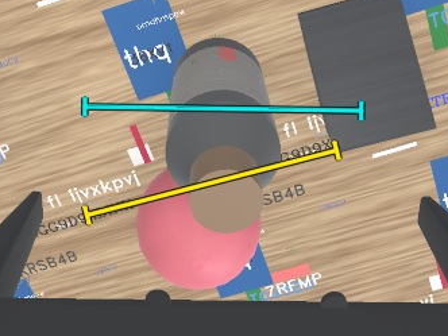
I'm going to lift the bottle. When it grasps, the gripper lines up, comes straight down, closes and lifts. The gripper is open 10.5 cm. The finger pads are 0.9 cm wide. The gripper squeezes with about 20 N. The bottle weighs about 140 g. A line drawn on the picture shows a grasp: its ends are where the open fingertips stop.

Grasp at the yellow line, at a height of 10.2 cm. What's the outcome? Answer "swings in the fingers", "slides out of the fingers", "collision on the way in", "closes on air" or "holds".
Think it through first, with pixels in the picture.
Open fingertips: (86, 215) and (336, 150)
Way in: clear.
The fingers overlap it by 1.7 cm from their tips.
Width at the pads: 2.8 cm
Once gripped, the pads press on it head-on.
Weight: about 140 g
Center of mass: (220, 119), 0.1 cm horizontally from the middle of where it's gripped
The pads can hold that.
Answer: holds
